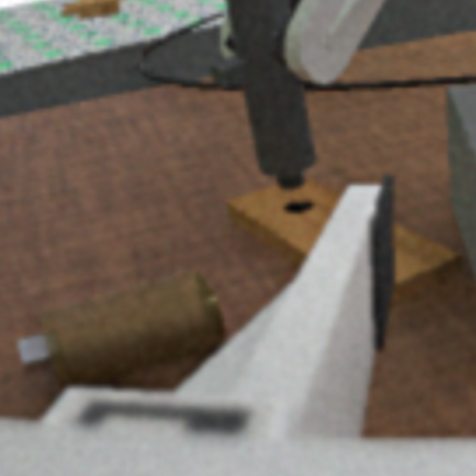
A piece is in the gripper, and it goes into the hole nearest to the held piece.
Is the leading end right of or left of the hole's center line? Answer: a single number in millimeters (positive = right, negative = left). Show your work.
Leading end at [292, 184], hole at [298, 206]
Gap along the axis ≈ 8.6 mm
Pushed straight in, it lands at [295, 215]
Its miss has a component of 4.0 px left
Scale that way ≈ 3.9 px/mm
Offset = 4.0 / 3.9 = 1.0 mm
So: -1.0
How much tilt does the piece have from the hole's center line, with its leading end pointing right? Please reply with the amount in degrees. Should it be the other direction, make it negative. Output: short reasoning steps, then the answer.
Leading end at [292, 184]
30 mm back along its center line: [269, 71]
If it were straight, that would be at [279, 68]
The difference has a component of 9.8 px left
At about 4.18 px/mm, that's 9.8 / 4.18 = 2.3 mm
Its upper end leans asin(2.3 / 30) = 4° that way, so its leading end points right
So: 4
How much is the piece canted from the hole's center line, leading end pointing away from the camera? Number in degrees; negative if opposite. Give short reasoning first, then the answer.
If it were straight, the piece would be seen about 67° from end-on
It's seen about 65° from end-on
Its upper end leans 67 - 65 = 2° toward the camera, so its leading end points away from the camera
So: 2
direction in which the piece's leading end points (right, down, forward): [0.12, 0.91, 0.39]
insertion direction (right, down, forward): [0.05, 0.94, 0.35]
